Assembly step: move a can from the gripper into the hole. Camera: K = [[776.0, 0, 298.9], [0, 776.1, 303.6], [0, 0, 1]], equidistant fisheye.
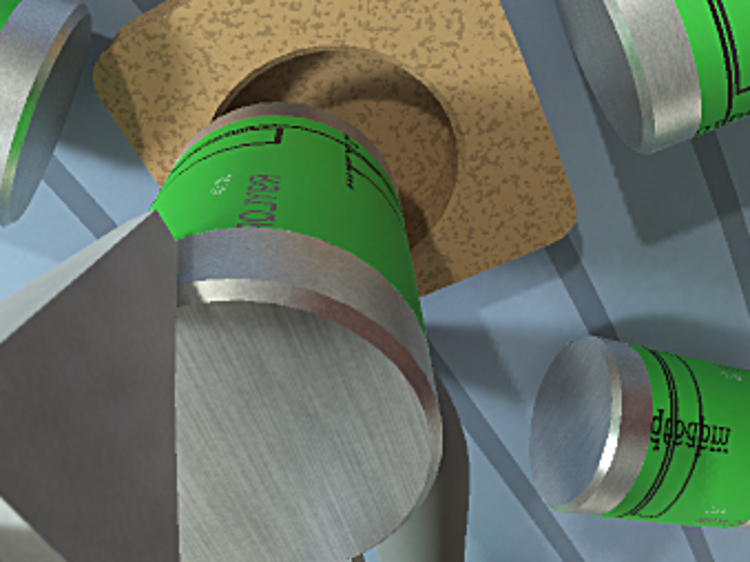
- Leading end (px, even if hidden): (281, 213)
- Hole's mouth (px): (334, 173)
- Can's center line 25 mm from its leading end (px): (275, 259)
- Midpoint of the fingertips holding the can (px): (254, 387)
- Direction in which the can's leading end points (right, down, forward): [0.04, -0.50, 0.87]
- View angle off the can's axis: 24 deg
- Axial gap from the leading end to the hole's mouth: 9 mm
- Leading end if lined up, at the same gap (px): (336, 190)
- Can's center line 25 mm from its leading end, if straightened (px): (278, 269)
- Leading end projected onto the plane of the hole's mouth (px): (282, 195)
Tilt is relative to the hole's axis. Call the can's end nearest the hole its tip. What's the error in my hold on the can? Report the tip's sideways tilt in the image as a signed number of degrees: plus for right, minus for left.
2°
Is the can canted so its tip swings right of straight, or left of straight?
Right
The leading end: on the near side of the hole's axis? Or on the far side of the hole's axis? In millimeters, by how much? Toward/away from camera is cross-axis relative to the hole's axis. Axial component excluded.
6 mm to the far side
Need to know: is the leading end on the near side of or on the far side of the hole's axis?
Far side
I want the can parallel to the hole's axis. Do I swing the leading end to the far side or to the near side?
Near side
